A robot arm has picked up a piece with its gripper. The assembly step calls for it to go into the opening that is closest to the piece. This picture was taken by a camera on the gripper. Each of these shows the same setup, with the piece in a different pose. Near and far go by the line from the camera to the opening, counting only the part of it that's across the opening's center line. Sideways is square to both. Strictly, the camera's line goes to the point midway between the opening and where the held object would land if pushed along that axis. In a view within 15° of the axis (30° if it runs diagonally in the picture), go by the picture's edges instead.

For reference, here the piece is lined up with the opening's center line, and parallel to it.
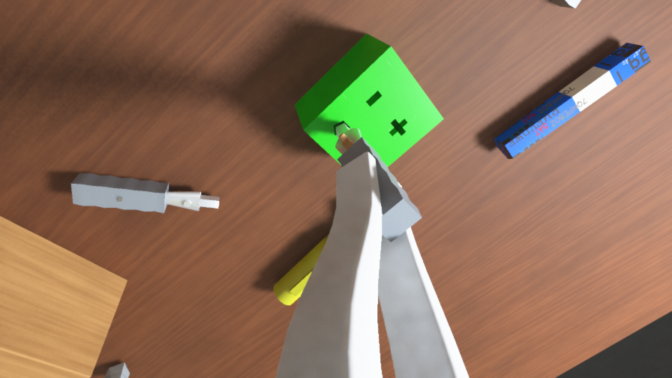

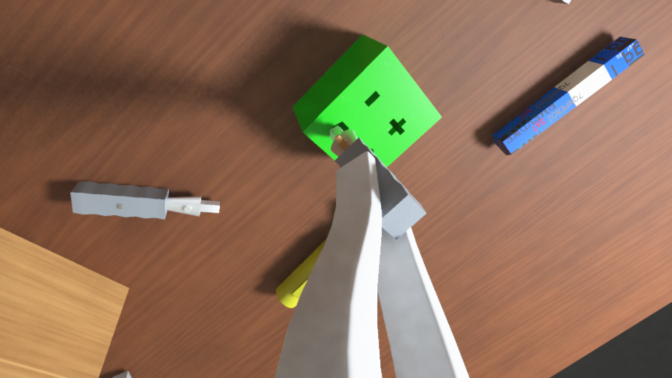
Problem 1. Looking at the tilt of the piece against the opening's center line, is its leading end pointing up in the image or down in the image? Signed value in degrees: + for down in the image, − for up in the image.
1

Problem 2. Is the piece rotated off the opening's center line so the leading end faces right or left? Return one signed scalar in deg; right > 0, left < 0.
-2

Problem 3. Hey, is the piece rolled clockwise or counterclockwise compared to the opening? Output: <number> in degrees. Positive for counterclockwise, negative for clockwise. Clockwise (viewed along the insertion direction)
-1

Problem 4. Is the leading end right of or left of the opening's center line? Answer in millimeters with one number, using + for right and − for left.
-2.4
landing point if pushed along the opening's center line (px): (335,131)
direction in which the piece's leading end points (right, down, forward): [-0.28, -0.50, 0.82]

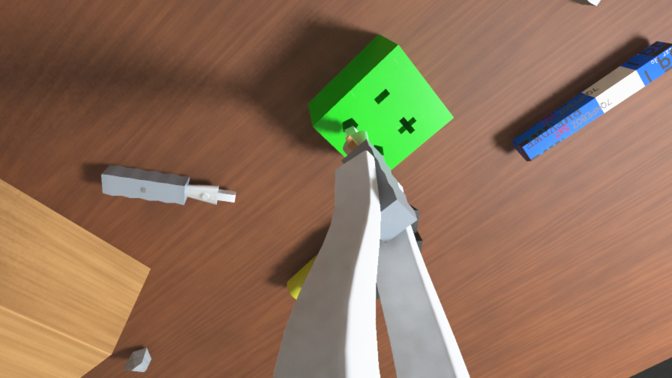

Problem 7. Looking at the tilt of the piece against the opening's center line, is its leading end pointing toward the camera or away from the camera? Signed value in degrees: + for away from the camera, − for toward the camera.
0

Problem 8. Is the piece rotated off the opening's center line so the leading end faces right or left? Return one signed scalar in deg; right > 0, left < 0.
0

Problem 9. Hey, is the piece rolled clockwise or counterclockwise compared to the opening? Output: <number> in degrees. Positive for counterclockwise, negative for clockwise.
-1

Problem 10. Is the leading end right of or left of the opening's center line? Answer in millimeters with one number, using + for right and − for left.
-0.7
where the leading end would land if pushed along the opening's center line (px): (349,128)
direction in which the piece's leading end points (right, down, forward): [-0.13, -0.51, 0.85]

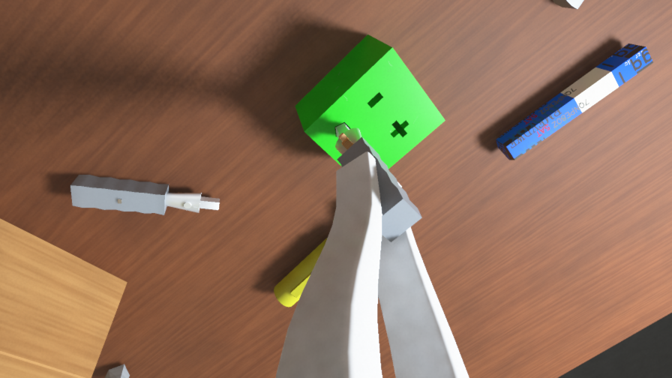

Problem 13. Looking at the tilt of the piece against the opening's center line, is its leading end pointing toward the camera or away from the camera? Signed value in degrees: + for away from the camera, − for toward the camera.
0

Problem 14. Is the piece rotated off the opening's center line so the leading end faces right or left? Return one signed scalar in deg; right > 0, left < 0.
0

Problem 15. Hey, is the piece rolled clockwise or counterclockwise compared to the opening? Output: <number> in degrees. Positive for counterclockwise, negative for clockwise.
0

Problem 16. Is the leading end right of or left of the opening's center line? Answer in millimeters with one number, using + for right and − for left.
0.0
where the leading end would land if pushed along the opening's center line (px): (342,130)
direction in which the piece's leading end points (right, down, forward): [-0.22, -0.53, 0.82]

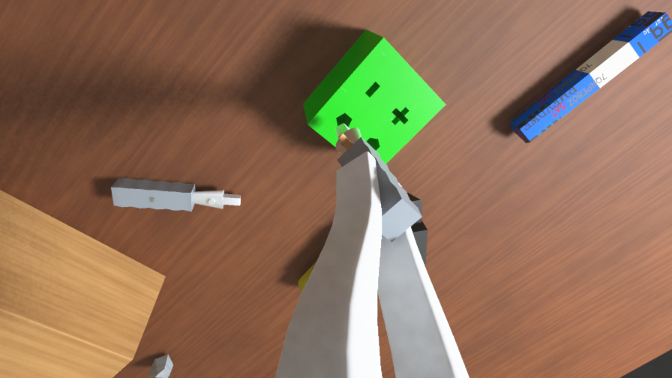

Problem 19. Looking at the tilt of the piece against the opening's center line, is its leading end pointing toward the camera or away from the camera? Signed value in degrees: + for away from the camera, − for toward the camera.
-4

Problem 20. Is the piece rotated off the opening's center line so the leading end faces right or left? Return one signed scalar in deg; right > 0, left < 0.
-3

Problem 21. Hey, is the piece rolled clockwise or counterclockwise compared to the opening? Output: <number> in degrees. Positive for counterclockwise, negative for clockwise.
-4

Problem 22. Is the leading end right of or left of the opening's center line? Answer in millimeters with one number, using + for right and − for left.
-2.4
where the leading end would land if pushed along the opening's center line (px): (338,122)
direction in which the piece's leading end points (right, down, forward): [-0.22, -0.53, 0.82]

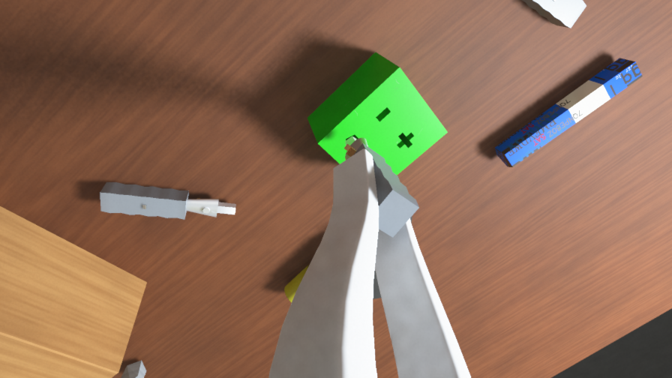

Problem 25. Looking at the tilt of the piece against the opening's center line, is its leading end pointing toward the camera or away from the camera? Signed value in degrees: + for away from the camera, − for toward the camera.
9

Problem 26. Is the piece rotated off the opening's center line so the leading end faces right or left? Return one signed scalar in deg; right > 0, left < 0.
0

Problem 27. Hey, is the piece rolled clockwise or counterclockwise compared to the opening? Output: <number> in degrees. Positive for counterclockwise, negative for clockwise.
11

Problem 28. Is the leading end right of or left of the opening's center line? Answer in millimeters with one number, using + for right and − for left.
-0.6
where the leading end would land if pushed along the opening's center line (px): (347,136)
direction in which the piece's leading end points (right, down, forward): [-0.13, -0.42, 0.90]

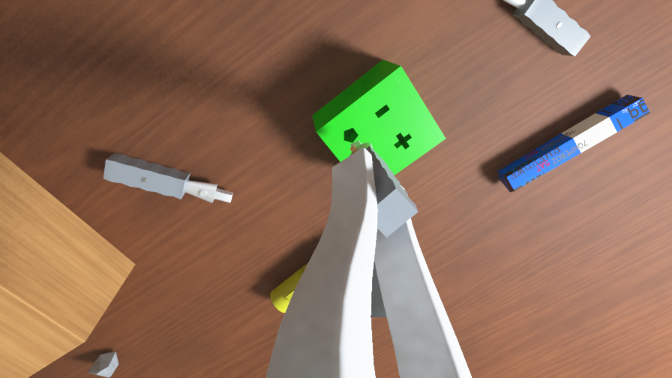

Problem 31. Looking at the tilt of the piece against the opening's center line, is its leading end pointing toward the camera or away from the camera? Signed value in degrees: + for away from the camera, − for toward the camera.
3

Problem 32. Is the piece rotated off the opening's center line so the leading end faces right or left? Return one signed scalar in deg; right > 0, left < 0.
0

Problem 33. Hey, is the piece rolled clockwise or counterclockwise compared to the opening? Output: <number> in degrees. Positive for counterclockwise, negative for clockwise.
6
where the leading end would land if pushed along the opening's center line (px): (351,138)
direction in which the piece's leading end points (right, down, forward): [-0.09, -0.39, 0.92]

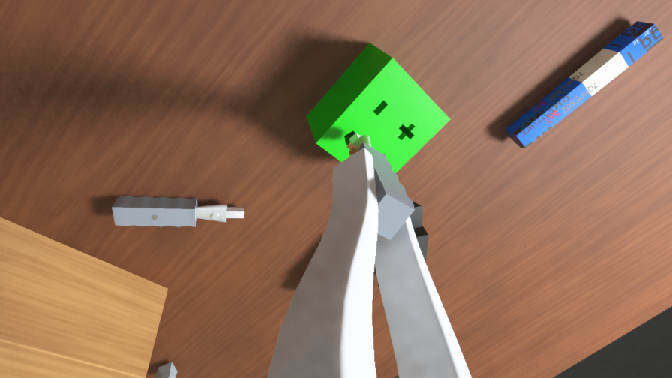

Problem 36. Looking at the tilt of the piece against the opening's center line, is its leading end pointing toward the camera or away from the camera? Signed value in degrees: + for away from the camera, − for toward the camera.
9

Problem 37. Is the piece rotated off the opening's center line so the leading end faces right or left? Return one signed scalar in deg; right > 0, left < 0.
3

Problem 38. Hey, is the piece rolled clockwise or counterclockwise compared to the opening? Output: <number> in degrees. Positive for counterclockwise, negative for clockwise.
10

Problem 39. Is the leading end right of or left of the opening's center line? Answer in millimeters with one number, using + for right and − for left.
1.5
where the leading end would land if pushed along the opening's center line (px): (353,134)
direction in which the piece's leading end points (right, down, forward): [-0.08, -0.45, 0.89]
